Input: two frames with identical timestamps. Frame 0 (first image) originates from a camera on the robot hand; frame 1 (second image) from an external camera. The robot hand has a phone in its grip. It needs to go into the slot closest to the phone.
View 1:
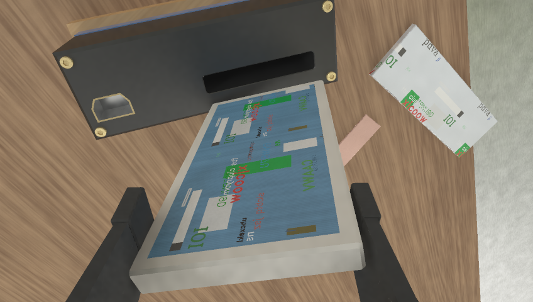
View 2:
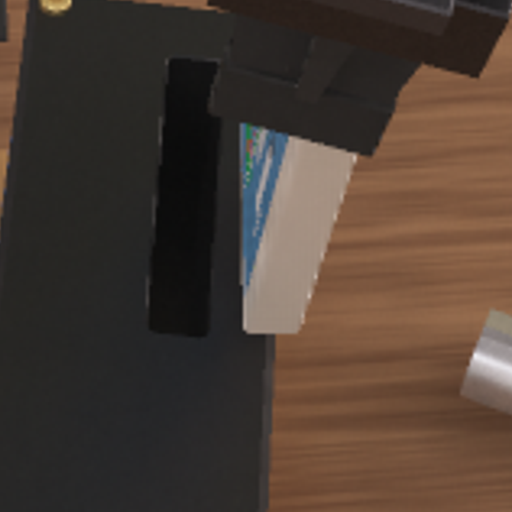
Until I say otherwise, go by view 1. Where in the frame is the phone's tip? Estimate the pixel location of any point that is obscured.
(267, 99)
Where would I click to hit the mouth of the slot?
(260, 72)
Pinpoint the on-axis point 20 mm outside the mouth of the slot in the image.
(268, 82)
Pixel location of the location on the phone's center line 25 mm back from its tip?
(264, 118)
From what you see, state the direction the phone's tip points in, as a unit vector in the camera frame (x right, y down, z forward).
[0.06, -0.53, 0.85]
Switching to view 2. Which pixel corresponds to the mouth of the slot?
(187, 190)
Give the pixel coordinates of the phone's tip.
(267, 165)
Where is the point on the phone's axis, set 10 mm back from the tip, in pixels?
(272, 143)
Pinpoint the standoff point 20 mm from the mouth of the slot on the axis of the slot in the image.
(200, 120)
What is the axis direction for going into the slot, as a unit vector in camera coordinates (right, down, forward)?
[-0.05, 0.64, 0.76]
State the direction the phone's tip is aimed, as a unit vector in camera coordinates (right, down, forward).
[0.01, 0.40, 0.92]
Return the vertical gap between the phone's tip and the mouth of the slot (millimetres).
10.1 mm
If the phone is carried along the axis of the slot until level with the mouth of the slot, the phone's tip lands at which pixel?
(259, 199)
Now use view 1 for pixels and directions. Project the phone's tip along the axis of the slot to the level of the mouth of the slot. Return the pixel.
(263, 93)
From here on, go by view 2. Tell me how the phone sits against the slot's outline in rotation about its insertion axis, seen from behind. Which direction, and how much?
Counterclockwise, 5 degrees
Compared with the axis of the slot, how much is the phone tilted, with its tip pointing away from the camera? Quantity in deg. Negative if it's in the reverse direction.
17
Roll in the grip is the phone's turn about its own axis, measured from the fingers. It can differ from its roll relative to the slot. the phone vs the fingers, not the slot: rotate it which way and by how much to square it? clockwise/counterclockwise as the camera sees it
clockwise, 13°
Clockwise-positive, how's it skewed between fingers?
-13°
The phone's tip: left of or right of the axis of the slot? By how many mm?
right, 13.8 mm
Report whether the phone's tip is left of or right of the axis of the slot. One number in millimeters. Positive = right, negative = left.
13.8
